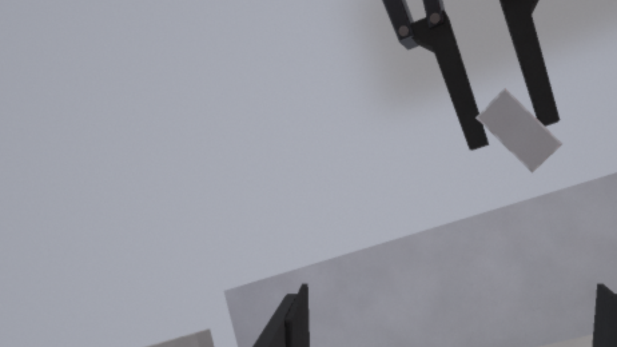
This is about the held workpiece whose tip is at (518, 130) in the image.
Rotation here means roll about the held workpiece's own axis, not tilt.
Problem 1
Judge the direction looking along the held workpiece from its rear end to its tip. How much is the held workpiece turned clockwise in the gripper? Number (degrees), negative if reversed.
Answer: 27.2
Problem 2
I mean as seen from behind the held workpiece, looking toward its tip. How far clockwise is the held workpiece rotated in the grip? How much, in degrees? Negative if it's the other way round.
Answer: 27.2
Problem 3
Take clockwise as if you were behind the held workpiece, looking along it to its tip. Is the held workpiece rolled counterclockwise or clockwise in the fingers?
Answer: clockwise
